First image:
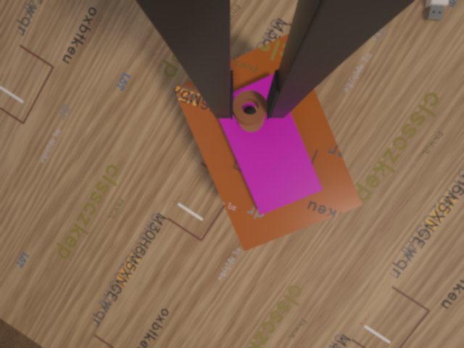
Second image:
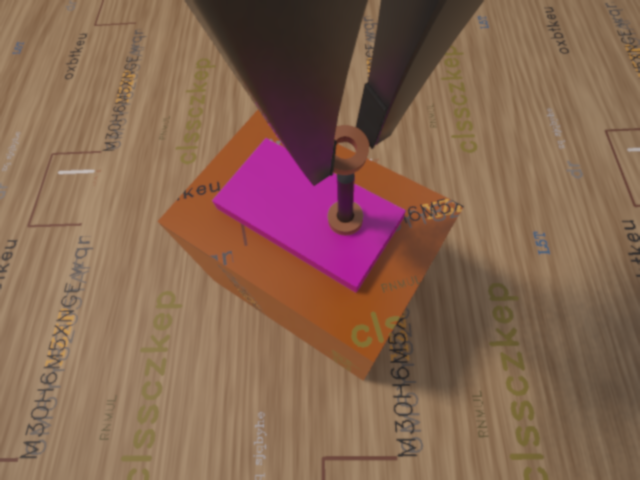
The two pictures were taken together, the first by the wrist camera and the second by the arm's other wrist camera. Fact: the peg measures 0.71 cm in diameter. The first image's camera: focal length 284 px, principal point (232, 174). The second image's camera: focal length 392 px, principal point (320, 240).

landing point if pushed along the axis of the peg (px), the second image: (344, 174)

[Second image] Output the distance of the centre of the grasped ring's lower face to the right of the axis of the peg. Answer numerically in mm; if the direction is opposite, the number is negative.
-0.6

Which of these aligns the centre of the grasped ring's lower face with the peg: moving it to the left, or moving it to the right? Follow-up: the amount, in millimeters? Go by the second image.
0.6 mm right
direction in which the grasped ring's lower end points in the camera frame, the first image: [-0.01, 0.17, 0.99]

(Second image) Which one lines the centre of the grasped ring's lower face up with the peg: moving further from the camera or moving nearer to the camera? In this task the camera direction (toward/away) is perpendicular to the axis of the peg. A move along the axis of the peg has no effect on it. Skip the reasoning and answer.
nearer

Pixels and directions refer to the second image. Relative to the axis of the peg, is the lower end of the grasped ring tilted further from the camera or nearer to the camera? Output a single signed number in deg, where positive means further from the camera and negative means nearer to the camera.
14.6
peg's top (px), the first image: (249, 112)
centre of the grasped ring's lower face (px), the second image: (344, 153)
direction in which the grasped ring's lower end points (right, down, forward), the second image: [-0.01, 0.17, 0.99]
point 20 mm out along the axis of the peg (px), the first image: (248, 106)
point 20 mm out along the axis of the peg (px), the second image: (346, 142)
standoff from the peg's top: 13.4 mm
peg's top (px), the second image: (345, 175)
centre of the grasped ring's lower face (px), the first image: (249, 110)
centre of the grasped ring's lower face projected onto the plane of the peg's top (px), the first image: (250, 114)

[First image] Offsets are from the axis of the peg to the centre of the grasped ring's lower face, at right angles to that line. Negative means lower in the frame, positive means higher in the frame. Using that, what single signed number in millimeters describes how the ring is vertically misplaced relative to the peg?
-0.9 mm
